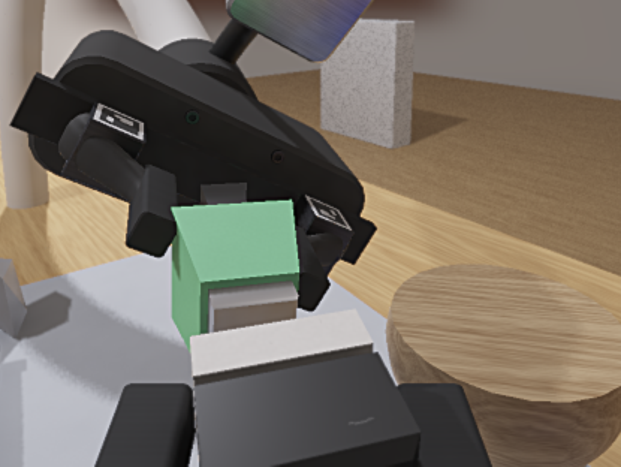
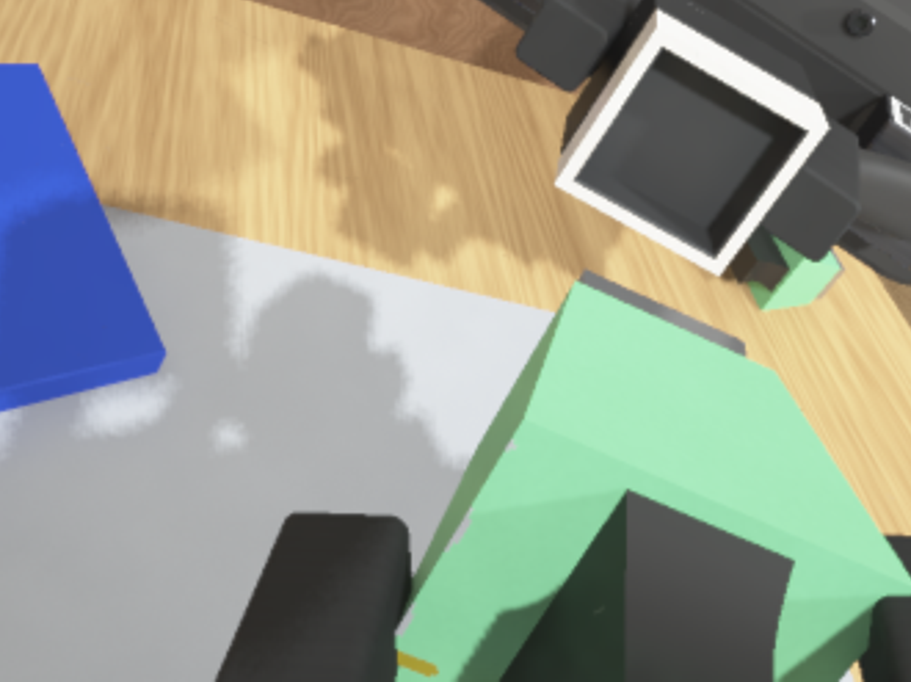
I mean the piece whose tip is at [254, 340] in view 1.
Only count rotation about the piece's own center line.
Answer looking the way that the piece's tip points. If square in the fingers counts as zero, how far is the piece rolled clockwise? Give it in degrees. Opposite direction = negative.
26.9

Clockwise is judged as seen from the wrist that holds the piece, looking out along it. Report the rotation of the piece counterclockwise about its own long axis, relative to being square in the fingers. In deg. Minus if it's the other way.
-26.9
